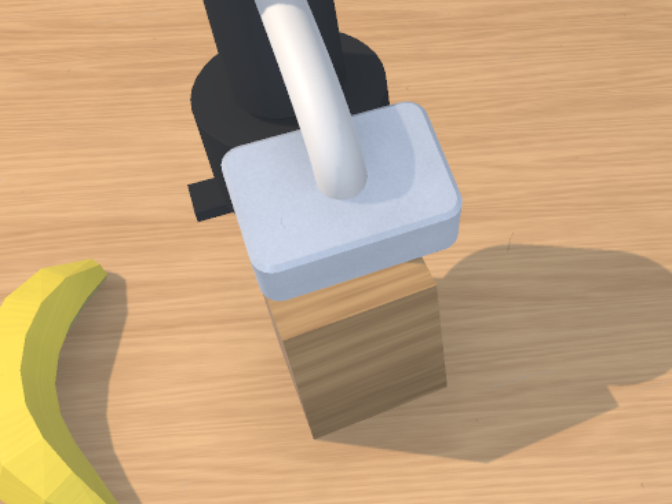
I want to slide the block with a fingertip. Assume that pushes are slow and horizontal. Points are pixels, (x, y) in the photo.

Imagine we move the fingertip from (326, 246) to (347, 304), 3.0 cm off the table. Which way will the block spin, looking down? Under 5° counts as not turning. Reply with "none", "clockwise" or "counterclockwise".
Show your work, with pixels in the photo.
In the photo, it goes mostly down.
The center of mass is at (351, 317). Projected to the push's height, it's at (352, 323).
The push's line passes through the center of mass.
Pushing down, through the center of mass, slides it with almost no turn.
Answer: none
